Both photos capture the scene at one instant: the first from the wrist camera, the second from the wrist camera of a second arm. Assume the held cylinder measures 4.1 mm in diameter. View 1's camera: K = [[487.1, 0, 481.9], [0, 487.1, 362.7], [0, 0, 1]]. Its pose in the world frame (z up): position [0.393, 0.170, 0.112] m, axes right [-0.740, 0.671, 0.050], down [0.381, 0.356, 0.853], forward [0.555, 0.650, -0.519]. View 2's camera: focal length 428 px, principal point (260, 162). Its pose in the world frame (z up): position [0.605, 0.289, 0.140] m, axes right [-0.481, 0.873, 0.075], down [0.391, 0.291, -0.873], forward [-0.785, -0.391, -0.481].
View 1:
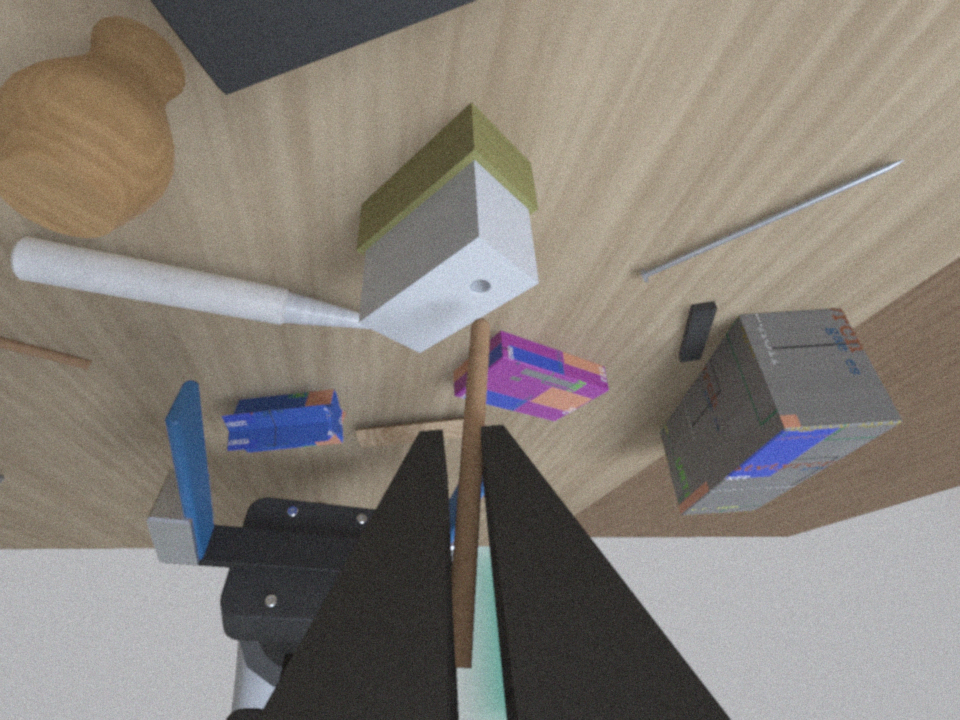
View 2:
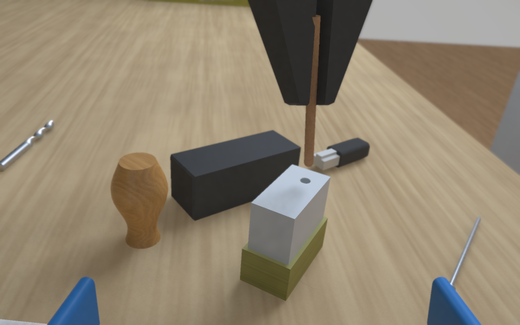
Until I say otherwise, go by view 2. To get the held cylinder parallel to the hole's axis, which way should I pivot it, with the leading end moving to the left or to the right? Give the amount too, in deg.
left, 5°

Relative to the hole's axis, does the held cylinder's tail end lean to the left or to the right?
left

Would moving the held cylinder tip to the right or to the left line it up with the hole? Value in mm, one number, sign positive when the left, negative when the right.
0.5

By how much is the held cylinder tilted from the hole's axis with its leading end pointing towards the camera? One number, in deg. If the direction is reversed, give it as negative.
-3

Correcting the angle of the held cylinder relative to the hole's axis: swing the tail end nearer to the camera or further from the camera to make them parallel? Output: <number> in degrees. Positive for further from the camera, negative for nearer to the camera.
3

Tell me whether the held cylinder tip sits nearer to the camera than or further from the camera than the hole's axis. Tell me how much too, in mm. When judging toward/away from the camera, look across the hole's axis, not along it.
nearer, 1.2 mm

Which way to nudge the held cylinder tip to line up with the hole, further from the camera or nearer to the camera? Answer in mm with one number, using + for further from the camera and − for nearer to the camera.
1.2
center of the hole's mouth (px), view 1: (479, 287)
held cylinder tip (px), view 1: (481, 320)
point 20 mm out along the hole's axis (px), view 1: (484, 364)
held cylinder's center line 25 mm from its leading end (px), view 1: (473, 426)
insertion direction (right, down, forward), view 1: [-0.05, -0.85, 0.52]
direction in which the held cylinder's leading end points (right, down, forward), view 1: [0.05, -0.85, 0.52]
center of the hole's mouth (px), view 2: (305, 180)
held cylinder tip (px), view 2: (308, 166)
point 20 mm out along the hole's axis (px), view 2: (311, 140)
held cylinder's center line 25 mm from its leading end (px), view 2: (310, 113)
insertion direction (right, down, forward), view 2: [-0.08, 0.87, 0.48]
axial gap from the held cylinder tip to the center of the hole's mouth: 8.1 mm
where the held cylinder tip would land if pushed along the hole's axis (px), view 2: (306, 182)
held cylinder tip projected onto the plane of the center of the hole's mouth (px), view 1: (479, 290)

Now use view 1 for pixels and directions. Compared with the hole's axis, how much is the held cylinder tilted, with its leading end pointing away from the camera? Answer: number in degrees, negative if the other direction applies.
0
